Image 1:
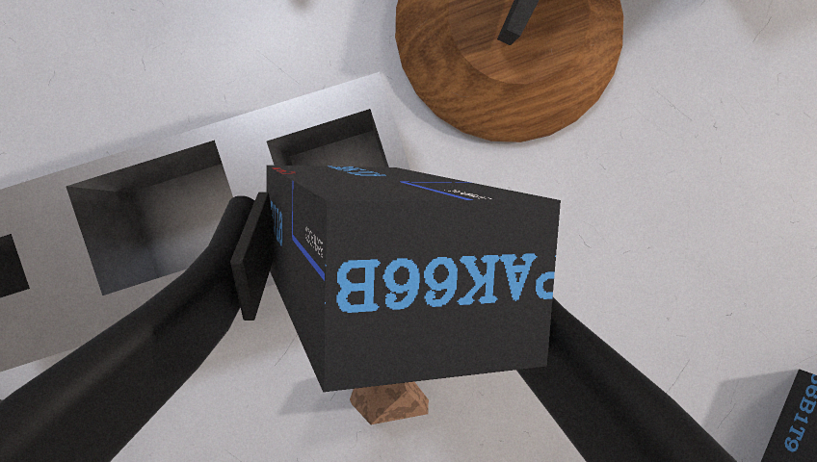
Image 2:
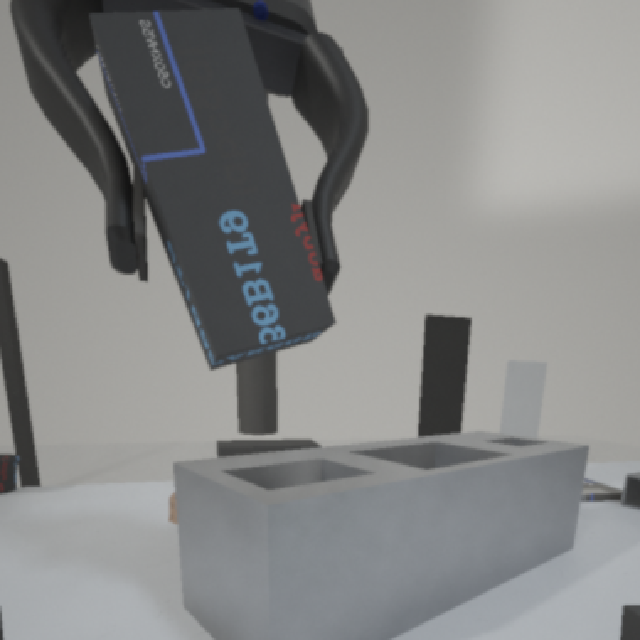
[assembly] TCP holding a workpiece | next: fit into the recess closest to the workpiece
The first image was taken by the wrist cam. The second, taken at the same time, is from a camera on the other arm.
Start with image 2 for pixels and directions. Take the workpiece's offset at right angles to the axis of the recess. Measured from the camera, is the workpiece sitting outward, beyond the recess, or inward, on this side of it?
Outward
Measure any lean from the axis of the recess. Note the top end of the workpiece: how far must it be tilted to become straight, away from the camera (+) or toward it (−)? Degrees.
-4°
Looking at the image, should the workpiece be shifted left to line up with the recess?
No
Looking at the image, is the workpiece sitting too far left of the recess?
Yes
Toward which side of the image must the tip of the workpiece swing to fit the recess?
Left
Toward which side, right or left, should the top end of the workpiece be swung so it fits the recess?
right
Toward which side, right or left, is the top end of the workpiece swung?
left
